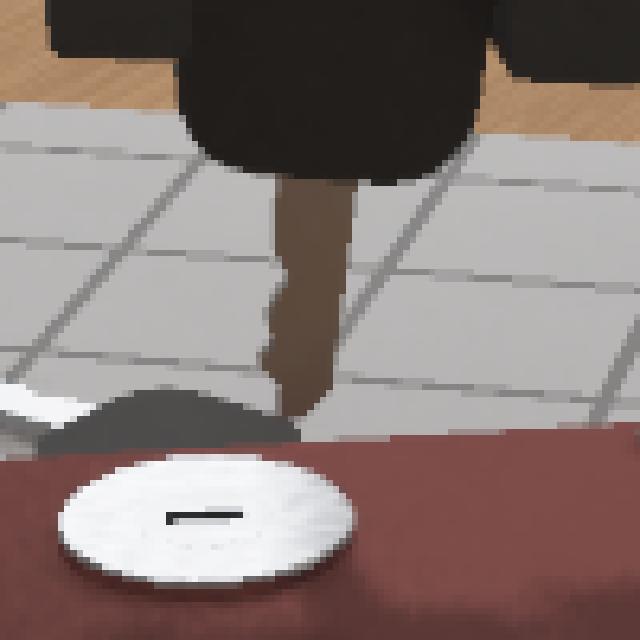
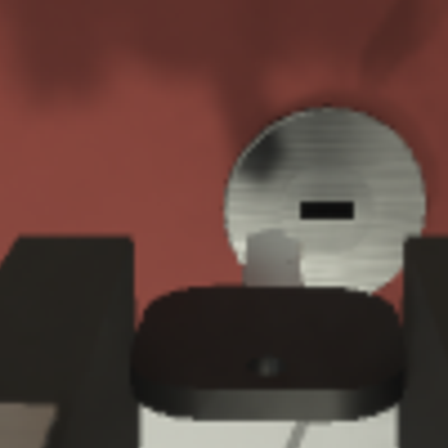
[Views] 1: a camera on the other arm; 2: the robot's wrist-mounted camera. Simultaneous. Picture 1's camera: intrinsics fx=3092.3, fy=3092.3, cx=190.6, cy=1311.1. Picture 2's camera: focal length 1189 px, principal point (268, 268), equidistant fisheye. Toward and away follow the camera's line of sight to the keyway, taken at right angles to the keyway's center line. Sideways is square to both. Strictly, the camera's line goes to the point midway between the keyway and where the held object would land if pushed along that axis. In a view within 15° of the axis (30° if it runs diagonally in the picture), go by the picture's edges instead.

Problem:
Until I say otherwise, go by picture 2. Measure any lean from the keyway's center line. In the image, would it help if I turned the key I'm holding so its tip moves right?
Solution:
No
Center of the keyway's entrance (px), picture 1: (205, 516)
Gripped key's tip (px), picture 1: (288, 415)
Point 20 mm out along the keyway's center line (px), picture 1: (199, 309)
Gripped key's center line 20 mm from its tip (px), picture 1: (313, 198)
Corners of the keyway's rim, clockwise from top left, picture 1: (165, 513), (243, 508), (245, 519), (167, 524)
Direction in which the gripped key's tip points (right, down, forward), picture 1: [-0.10, 0.80, 0.59]
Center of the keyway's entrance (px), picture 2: (327, 210)
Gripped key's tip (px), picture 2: (276, 237)
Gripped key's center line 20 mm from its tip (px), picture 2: (272, 292)
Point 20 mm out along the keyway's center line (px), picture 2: (351, 253)
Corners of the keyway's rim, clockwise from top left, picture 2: (300, 202), (354, 201), (353, 218), (300, 219)
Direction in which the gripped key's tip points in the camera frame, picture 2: [0.03, -0.34, 0.94]
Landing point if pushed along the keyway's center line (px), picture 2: (269, 218)
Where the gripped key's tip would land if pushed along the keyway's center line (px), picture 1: (289, 507)
